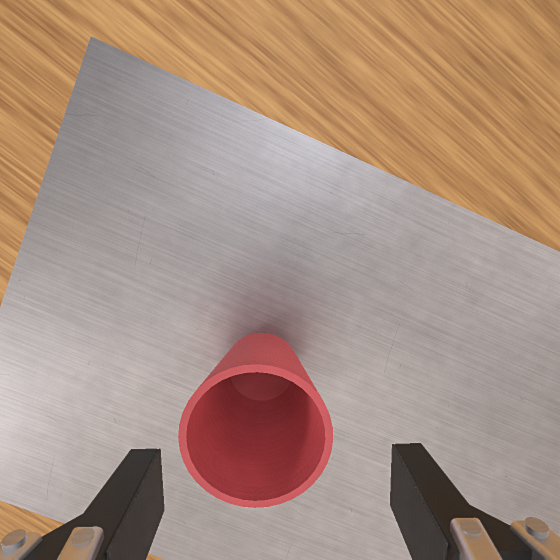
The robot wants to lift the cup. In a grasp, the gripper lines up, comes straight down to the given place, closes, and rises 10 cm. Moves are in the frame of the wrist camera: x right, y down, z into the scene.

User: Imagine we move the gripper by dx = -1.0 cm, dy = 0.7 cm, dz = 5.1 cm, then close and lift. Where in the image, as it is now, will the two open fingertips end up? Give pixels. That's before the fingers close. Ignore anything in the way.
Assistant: (174, 437) and (336, 434)

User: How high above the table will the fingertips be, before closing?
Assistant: 7.4 cm

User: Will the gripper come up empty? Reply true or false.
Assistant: false

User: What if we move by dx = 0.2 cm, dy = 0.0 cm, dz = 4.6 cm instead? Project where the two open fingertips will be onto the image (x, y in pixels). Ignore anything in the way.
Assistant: (199, 425) and (366, 422)

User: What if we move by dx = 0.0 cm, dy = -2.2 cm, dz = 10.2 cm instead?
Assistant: (215, 351) and (341, 349)

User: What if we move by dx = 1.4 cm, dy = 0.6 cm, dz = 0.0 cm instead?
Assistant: (207, 499) and (434, 494)

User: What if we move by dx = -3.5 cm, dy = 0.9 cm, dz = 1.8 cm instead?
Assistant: (81, 479) and (281, 475)
